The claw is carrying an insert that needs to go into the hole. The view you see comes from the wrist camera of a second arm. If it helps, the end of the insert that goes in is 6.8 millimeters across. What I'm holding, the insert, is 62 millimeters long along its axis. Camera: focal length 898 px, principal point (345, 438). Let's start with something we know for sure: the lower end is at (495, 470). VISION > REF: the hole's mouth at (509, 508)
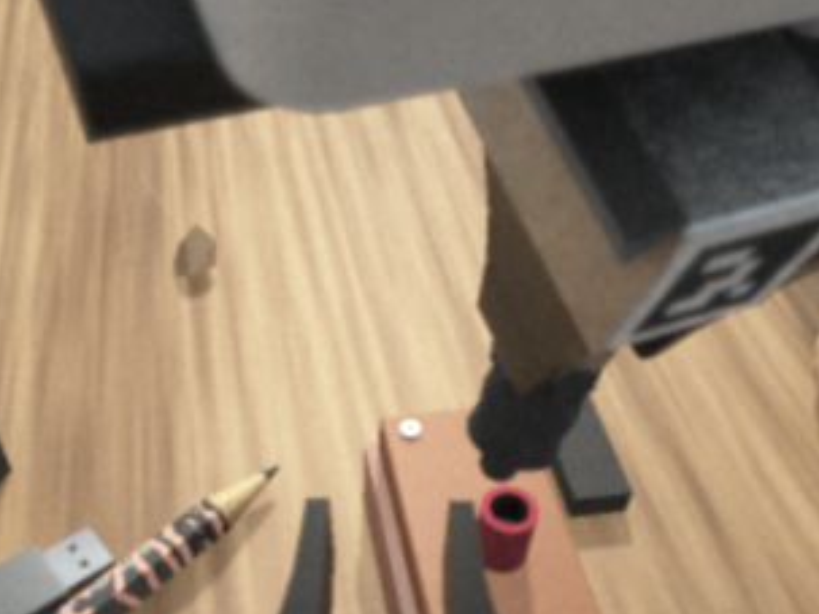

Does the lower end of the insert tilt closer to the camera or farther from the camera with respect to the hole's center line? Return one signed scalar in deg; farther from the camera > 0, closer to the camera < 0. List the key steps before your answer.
Lower end at (495, 470)
10 mm back along its center line: (515, 429)
If it were straight, that would be at (503, 431)
The difference has a component of 6.0 px farther from the camera
At about 4.47 px/mm, that's 6.0 / 4.47 = 1.3 mm
Its top leans asin(1.3 / 10) = 7° that way, so its lower end points closer to the camera
Final answer: -7
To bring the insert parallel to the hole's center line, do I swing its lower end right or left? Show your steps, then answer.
Lower end at (495, 470)
10 mm back along its center line: (515, 429)
If it were straight, that would be at (503, 431)
The difference has a component of 10.9 px right
At about 6.18 px/mm, that's 10.9 / 6.18 = 1.8 mm
Its top leans asin(1.8 / 10) = 10° that way, so its lower end points left
Final answer: Right
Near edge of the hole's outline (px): (506, 524)
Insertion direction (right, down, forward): [0.00, 0.66, 0.75]
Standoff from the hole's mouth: 9.1 mm
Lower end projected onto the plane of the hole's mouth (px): (489, 502)
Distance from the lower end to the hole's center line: 3.7 mm
